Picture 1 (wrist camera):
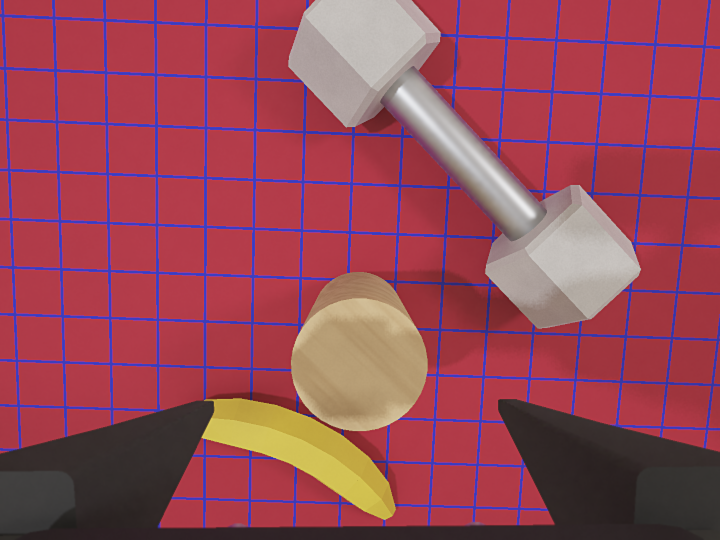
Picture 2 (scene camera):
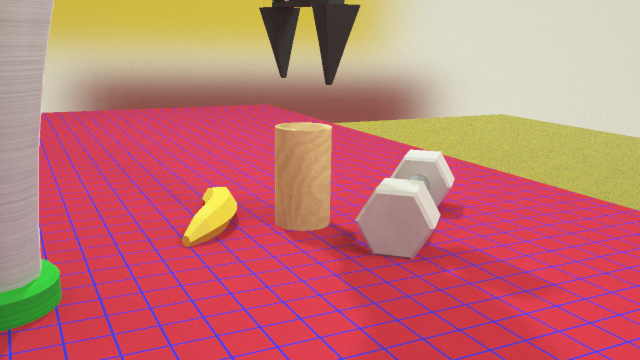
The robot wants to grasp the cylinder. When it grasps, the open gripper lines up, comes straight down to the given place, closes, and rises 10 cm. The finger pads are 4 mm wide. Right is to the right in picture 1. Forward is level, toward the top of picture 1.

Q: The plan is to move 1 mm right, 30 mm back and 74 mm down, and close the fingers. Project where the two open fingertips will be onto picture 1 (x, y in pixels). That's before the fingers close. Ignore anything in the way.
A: (267, 405) and (450, 404)

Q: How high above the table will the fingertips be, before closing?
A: 64 mm

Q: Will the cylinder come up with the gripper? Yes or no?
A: No
